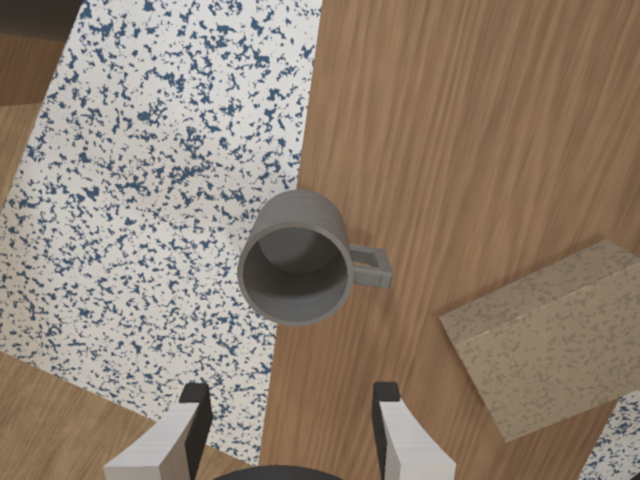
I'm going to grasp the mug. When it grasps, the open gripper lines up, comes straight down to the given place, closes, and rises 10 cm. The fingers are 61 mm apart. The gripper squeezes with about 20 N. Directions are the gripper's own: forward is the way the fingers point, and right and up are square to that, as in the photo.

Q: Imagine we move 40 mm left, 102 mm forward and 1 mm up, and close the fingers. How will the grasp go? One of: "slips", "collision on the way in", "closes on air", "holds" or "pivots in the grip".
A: closes on air

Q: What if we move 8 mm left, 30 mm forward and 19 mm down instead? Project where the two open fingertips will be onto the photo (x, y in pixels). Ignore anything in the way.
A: (212, 387) and (344, 386)
